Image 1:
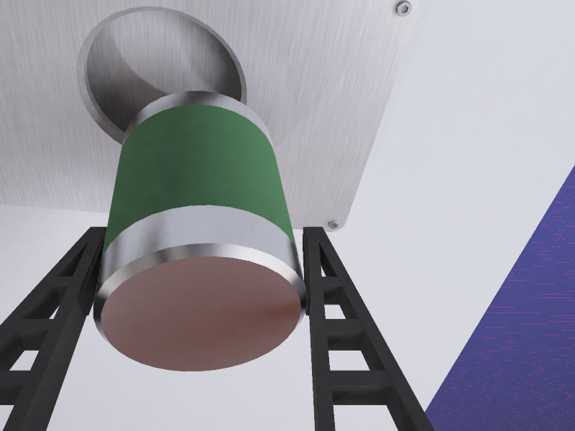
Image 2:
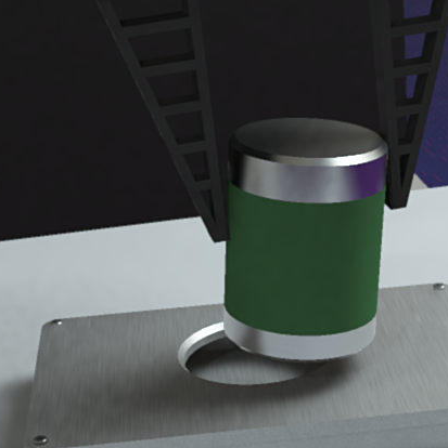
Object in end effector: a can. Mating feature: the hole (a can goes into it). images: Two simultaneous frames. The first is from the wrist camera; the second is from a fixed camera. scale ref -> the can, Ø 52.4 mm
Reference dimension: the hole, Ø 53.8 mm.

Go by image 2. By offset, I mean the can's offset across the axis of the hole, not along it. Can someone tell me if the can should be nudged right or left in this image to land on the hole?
It should be nudged left.

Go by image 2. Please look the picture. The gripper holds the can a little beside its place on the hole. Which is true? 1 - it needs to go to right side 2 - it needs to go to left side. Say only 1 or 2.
2

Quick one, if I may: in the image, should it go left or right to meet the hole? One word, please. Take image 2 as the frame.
left

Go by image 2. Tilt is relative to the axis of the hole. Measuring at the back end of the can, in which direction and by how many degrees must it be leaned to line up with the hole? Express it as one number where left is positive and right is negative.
+6.1°

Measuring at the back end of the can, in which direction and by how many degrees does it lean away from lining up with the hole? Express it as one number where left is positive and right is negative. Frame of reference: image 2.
-6.1°

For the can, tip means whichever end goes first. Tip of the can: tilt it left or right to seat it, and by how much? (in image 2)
Right by 6.1°

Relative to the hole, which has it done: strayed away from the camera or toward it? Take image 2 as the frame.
toward

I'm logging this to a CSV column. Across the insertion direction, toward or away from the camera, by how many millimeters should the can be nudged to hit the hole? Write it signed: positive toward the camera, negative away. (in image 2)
-16

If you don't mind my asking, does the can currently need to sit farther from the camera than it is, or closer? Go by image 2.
farther
